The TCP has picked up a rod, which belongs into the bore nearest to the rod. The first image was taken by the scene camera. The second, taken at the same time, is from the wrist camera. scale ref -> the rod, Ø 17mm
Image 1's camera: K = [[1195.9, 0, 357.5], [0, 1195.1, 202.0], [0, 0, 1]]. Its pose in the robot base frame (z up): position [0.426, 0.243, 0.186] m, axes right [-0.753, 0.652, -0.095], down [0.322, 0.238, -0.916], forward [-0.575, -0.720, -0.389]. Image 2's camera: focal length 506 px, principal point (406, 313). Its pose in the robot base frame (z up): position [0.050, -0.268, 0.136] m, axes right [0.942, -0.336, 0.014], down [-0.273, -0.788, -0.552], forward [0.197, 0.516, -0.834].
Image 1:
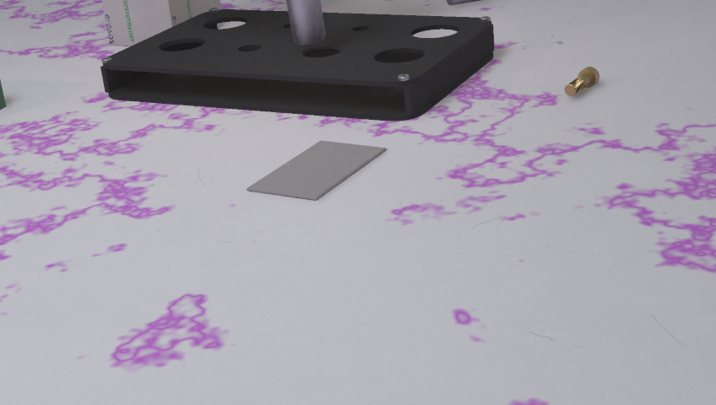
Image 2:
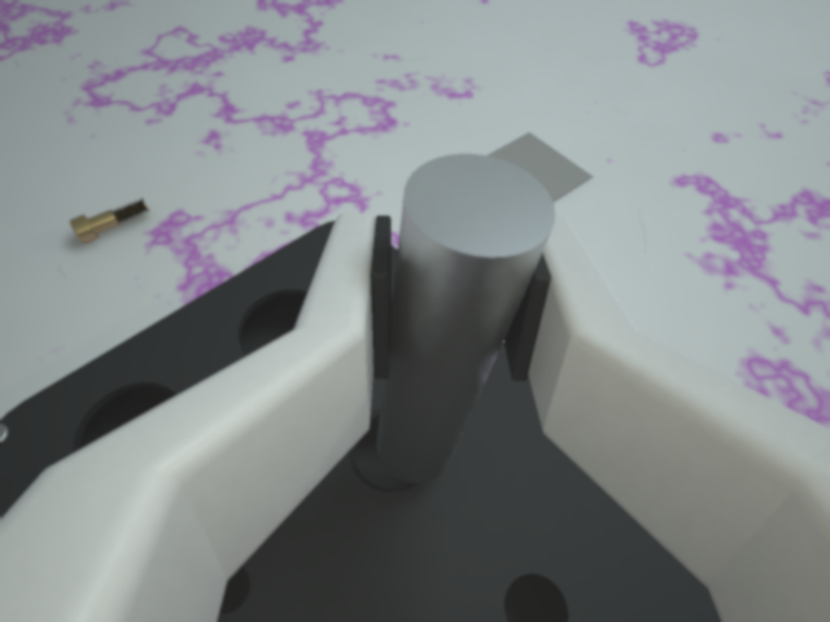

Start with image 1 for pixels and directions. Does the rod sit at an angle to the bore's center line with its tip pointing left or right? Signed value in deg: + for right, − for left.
3

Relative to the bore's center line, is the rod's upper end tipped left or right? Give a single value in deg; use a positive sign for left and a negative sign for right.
3

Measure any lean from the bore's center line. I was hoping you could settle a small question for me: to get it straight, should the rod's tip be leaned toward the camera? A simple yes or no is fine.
Yes

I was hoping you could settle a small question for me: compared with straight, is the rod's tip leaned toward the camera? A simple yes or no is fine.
No

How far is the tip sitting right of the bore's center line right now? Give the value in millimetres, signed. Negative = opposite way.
-5.5

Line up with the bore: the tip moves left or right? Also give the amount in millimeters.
right, 5.5 mm
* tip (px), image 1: (309, 38)
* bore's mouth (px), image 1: (322, 51)
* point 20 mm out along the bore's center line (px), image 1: (317, 13)
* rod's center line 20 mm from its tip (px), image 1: (303, 1)
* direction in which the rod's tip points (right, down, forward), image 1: [0.14, 0.88, 0.46]
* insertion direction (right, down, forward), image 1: [0.09, 0.92, 0.39]
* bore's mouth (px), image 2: (392, 447)
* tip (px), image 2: (415, 444)
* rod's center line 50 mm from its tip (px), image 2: (451, 308)
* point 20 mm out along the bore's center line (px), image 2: (391, 414)
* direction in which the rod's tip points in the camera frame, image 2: [-0.09, 0.60, 0.80]
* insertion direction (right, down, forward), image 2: [-0.01, 0.55, 0.83]
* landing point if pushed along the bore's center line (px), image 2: (414, 455)
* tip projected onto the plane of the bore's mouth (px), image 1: (311, 52)
